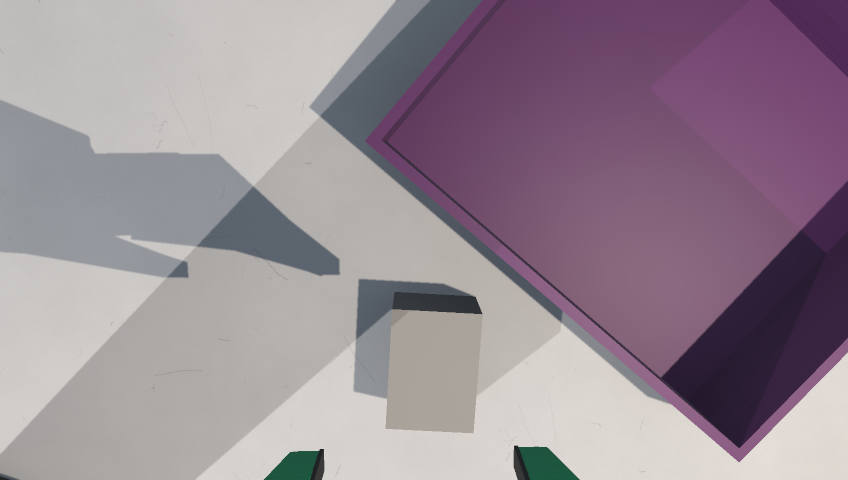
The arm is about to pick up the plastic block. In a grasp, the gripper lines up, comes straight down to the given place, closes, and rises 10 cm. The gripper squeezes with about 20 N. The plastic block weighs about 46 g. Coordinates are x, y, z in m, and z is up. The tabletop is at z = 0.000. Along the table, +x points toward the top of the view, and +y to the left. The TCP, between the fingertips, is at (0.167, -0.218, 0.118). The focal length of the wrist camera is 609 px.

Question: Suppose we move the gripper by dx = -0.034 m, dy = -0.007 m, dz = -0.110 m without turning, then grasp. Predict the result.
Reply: It's held firmly, and lifts cleanly.

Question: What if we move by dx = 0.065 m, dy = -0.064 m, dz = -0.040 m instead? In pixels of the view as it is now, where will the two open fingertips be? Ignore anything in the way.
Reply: (554, 187) and (711, 185)

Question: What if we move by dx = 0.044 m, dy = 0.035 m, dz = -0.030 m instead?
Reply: (211, 261) and (376, 258)
